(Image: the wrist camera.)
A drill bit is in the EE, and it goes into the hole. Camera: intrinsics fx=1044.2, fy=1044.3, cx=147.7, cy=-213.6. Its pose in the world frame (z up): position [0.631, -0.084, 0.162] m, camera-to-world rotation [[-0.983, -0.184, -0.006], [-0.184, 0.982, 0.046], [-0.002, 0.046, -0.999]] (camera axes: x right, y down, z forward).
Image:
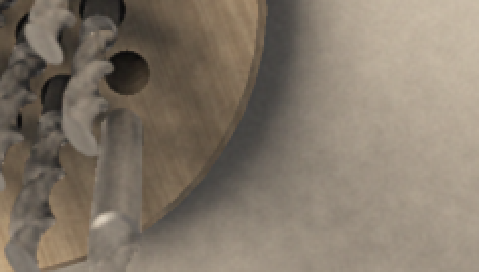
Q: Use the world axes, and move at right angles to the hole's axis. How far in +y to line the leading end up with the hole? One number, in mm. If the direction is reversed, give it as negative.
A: +1
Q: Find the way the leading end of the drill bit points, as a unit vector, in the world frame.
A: [0.00, -0.01, -1.00]
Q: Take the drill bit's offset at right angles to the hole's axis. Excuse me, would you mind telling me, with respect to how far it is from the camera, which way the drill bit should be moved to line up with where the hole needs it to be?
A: Farther from the camera
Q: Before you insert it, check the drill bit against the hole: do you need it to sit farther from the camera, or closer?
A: Farther
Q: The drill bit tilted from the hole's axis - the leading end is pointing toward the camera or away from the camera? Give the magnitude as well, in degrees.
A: 0°
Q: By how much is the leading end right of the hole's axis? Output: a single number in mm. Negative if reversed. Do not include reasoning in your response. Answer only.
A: 0
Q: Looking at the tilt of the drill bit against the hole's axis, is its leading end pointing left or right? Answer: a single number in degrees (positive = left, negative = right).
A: 0
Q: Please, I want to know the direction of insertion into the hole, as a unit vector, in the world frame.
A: [0.00, 0.00, -1.00]
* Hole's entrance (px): (126, 73)
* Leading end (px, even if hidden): (122, 126)
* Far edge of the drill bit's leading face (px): (121, 142)
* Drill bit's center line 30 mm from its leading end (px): (113, 251)
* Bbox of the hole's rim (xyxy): [103, 50, 149, 95]
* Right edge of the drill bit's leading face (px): (138, 127)
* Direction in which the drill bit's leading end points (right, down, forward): [0.00, -0.05, 1.00]
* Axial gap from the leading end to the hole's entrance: 22 mm
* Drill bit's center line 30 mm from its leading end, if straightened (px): (113, 249)
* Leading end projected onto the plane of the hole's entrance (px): (126, 67)
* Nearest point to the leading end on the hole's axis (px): (122, 132)
